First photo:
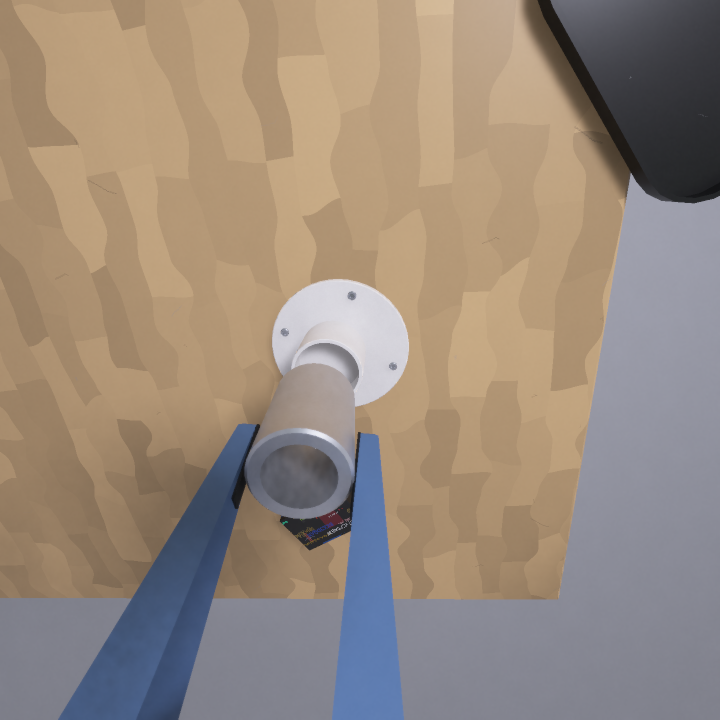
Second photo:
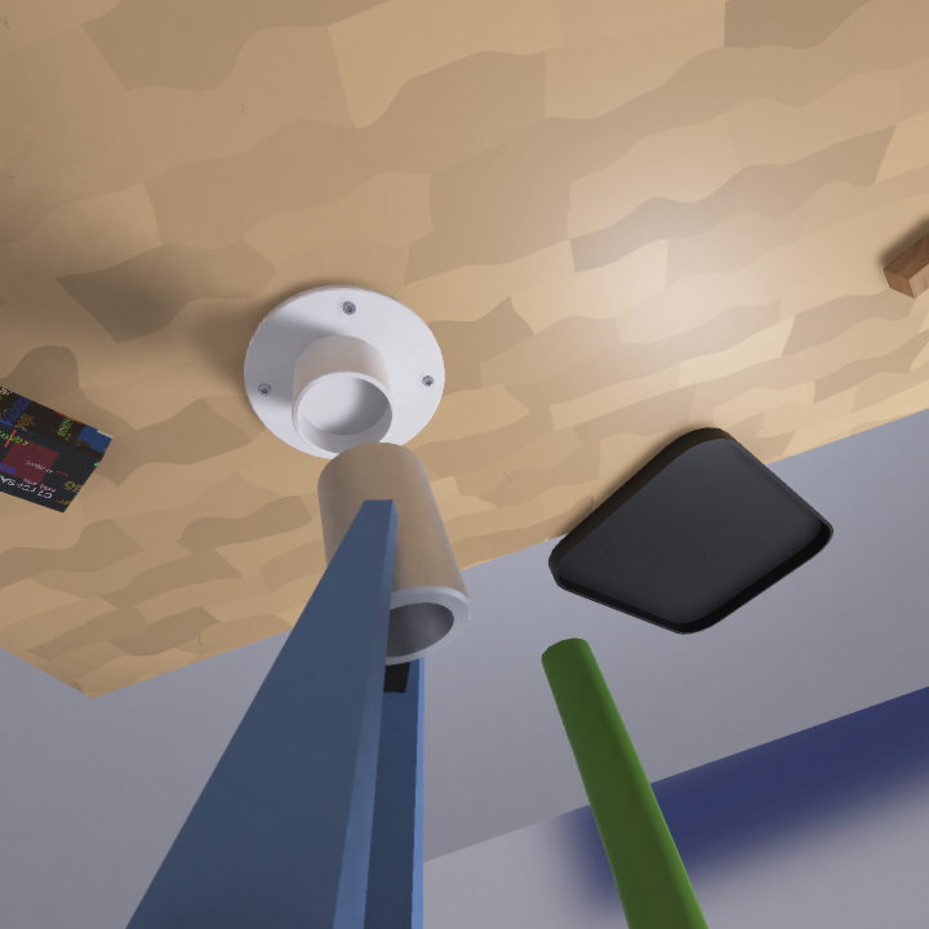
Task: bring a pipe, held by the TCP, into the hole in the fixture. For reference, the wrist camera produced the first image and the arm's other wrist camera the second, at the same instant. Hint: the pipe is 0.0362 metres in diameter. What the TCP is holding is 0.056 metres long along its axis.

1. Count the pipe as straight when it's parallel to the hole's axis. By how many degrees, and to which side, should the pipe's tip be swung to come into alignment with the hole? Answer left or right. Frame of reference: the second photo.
4 degrees, right
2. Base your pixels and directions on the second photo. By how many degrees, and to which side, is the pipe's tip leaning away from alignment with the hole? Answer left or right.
4 degrees, left
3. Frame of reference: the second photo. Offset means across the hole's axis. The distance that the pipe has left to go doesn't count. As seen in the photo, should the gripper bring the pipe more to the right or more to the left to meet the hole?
It should bring it more to the left.
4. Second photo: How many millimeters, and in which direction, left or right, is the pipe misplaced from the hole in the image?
7.1 mm, right
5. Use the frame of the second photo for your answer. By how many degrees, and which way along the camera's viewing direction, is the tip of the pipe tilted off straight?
4° toward the camera
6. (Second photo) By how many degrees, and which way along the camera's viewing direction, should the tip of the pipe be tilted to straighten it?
4° away from the camera
